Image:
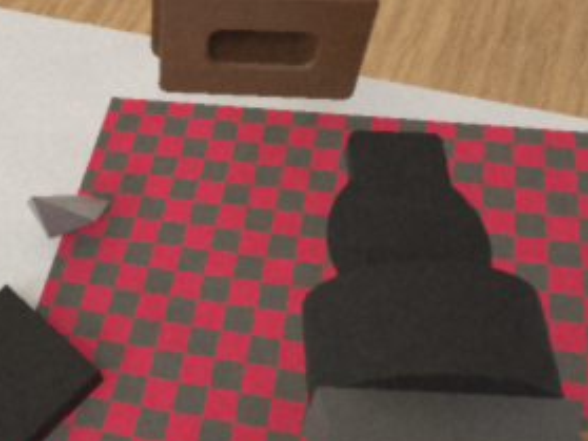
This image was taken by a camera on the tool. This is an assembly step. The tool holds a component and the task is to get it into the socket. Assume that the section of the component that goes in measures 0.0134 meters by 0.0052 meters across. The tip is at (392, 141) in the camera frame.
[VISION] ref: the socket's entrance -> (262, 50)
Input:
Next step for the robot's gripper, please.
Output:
Shift the component 16.8 mm left and 14.1 mm toward the camera. Then push it straight in.
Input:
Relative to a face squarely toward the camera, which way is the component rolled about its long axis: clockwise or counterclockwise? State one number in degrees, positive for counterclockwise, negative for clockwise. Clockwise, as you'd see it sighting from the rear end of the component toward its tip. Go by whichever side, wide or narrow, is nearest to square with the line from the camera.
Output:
-17
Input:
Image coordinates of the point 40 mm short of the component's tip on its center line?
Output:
(434, 413)
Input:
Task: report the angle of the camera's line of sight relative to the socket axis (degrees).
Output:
46 degrees
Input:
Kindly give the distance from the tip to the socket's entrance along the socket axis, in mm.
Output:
7.7 mm
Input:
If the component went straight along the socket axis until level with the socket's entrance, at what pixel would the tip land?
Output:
(386, 101)
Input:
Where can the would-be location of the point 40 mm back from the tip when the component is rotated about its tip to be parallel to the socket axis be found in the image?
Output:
(434, 413)
